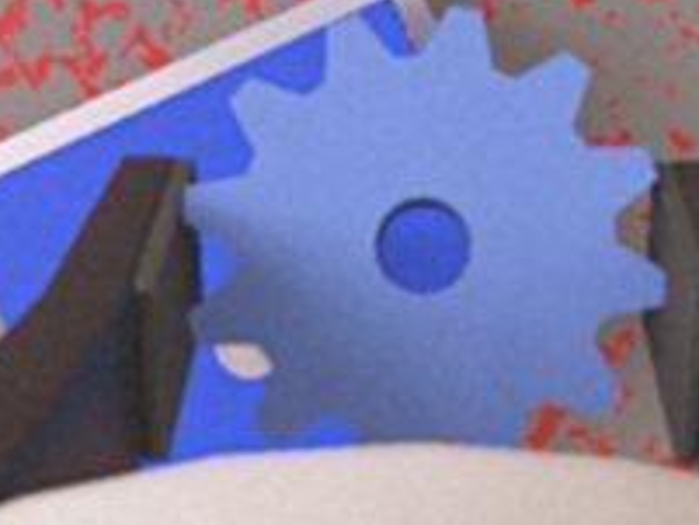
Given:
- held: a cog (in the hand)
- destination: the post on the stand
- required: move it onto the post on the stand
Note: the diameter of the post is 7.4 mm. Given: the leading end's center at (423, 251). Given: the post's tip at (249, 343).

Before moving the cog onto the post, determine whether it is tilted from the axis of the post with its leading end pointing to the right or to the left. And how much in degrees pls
0°
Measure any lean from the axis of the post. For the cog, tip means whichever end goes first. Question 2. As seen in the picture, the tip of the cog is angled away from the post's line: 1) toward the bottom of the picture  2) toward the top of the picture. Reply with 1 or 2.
1
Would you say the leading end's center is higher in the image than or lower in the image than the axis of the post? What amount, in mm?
11.5 mm higher
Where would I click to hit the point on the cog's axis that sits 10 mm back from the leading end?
(423, 248)
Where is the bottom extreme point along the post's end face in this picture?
(250, 377)
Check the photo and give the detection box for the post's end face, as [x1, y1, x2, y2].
[215, 310, 283, 377]
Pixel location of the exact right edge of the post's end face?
(283, 343)
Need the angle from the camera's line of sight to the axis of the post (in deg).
14
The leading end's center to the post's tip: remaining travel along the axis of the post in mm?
Can't tell exactly from nearly end-on: roughly 0 to 13 mm. A side view would settle it.
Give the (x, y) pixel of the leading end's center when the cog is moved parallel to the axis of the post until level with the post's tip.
(423, 238)
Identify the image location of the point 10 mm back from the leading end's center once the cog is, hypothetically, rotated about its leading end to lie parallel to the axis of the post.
(423, 269)
